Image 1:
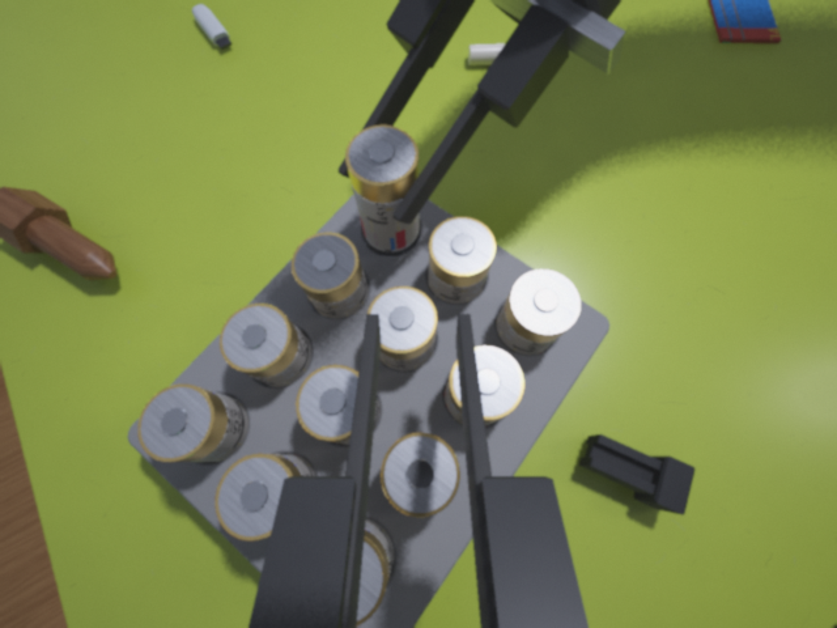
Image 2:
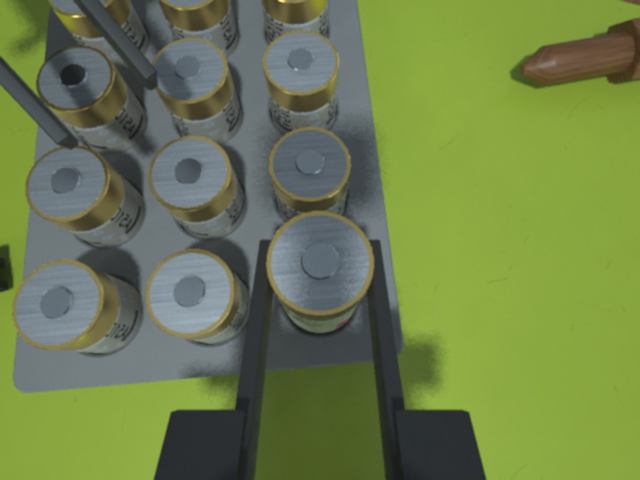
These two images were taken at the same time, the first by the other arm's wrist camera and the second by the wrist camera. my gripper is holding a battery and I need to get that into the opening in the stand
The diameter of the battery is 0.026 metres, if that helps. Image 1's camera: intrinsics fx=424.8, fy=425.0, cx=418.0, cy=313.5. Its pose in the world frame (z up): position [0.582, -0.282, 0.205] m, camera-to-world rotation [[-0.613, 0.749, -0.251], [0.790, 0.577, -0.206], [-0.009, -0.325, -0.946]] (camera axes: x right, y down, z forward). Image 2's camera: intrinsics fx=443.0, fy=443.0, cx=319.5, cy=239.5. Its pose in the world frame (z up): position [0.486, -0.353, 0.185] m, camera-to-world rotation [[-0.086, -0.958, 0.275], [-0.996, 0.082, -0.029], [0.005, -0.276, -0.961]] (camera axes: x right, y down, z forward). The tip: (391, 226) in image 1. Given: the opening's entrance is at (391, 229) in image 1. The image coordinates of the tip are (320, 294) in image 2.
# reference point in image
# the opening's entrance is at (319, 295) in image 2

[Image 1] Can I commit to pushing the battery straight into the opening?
Yes. It's lined up and straight, so guide it straight in.
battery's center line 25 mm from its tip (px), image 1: (387, 195)
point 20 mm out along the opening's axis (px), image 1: (388, 205)
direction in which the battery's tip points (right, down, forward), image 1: [0.01, 0.32, 0.95]
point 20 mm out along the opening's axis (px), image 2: (320, 285)
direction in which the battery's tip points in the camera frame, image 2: [0.00, 0.28, 0.96]
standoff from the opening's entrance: 3 mm
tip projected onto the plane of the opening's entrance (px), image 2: (319, 295)
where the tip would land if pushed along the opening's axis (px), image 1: (391, 229)
